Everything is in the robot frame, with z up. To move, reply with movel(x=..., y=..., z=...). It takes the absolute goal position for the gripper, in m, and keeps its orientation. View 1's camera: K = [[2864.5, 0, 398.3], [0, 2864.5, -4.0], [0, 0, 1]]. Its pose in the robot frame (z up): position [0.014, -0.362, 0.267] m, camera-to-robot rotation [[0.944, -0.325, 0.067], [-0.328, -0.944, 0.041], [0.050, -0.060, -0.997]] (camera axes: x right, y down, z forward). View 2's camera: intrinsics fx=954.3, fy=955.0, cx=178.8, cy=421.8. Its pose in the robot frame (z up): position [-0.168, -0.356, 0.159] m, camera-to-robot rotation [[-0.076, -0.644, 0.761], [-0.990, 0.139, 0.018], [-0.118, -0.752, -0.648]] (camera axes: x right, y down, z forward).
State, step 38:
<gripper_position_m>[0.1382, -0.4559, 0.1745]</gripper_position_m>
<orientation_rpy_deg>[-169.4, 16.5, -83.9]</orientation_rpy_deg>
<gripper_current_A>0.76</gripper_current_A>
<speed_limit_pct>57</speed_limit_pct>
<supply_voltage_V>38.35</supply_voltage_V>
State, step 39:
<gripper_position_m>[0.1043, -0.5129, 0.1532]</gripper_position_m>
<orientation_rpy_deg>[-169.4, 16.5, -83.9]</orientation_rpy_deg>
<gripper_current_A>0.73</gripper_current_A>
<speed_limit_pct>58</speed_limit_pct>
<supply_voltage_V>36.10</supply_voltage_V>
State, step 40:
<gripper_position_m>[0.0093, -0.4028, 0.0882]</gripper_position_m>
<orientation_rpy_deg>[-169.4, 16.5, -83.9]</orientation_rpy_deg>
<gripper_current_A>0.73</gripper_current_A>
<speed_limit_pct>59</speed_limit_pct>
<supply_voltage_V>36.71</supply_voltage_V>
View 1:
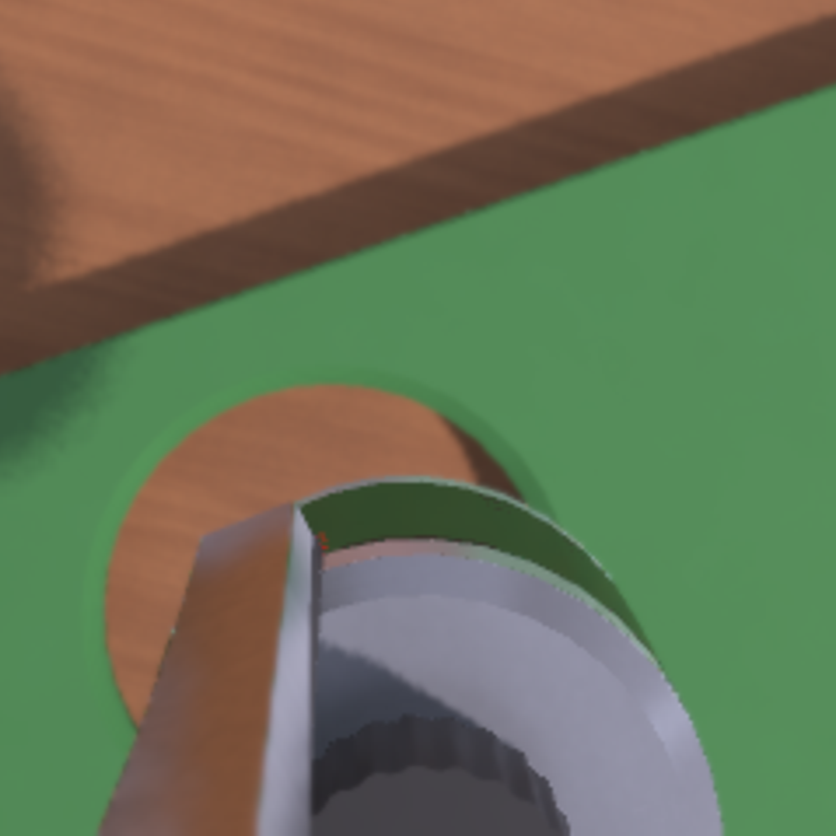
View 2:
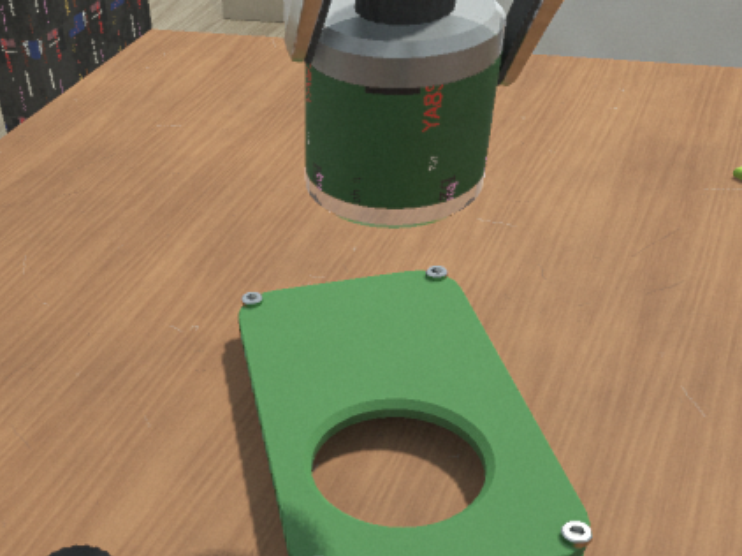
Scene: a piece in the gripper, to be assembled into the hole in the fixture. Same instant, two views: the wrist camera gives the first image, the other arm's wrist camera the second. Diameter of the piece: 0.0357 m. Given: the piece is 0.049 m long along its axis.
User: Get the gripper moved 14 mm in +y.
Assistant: movel(x=0.0093, y=-0.3888, z=0.0882)
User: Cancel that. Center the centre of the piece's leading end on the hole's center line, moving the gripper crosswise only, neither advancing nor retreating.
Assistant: movel(x=0.0048, y=-0.4049, z=0.0882)
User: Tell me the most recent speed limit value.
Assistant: 59%
